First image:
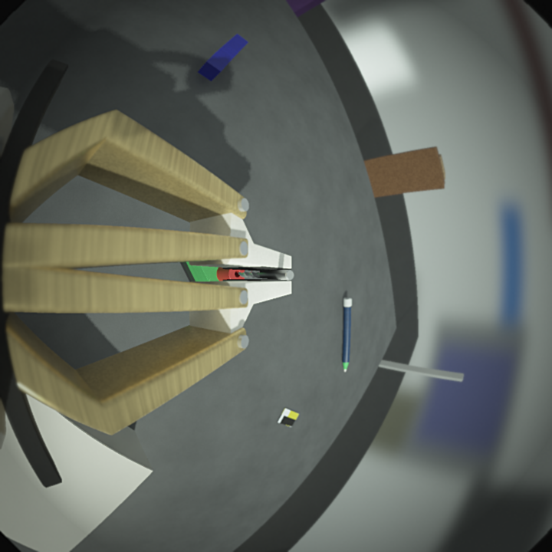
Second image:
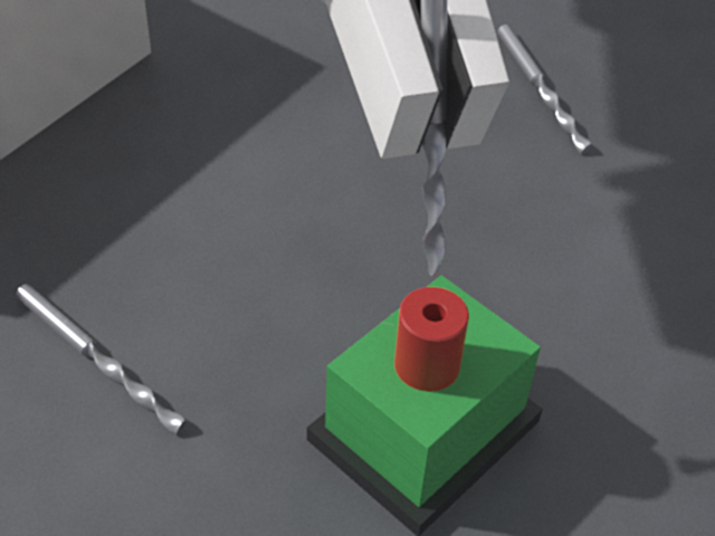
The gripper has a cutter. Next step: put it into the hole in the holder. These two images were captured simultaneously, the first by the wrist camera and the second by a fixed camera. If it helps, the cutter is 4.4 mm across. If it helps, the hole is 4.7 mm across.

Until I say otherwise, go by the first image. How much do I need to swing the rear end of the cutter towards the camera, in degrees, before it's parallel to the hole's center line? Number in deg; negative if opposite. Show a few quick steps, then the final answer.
Leading end at (241, 273)
50 mm back along its center line: (280, 274)
If it were straight, that would be at (301, 275)
The difference has a component of 18.5 px towards the camera
At about 1.42 px/mm, that's 18.5 / 1.42 = 13.0 mm
Its rear end leans asin(13.0 / 50) = 15° that way, so its leading end points away from the camera
Answer: -15
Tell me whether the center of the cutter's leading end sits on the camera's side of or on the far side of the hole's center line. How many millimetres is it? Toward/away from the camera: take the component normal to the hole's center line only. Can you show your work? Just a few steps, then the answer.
The first image: leading end at (241, 273), hole at (237, 273)
The second image: leading end at (433, 269), hole at (434, 312)
Let g be the gap along the axis, d the offset away from the first image's camera, and s the offset downward in the first image
s ≈ -0.1 mm
In the first image it looks 2.3 mm out along the axis: 0.57 g + 0.82 d = 2.3
In the second image it looks 8.2 mm out along the axis: 0.64 g - 0.7 d - 0.32 s = 8.2
Solving: g = 9.0 mm, d = -3.4 mm
Answer: Camera's side, 3.4 mm
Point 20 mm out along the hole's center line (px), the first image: (256, 274)
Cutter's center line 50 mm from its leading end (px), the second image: (434, 23)
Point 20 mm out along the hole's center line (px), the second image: (444, 243)
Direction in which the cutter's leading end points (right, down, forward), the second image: [0.03, 0.83, 0.56]
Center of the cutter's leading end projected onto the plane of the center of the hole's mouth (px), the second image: (429, 299)
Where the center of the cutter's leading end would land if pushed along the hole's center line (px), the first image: (233, 273)
